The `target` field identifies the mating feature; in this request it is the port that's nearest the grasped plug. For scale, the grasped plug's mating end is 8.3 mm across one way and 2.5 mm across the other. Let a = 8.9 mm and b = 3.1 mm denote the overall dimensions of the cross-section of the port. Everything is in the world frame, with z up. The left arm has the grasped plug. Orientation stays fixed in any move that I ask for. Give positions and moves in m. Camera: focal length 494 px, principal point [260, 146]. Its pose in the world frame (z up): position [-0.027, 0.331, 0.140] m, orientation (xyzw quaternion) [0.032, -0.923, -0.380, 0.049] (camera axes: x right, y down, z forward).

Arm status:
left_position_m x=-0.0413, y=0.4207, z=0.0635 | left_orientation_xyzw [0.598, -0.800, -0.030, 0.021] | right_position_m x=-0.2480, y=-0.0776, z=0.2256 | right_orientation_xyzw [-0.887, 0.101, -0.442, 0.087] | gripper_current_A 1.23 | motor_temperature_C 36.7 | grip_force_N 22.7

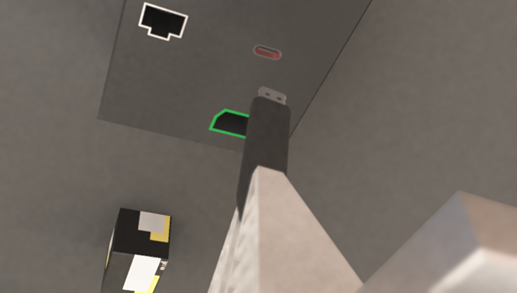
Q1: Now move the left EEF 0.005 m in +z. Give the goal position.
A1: x=-0.0413, y=0.4207, z=0.0685

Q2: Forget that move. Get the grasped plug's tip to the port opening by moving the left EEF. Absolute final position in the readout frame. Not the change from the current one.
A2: x=-0.0414, y=0.4206, z=0.0426
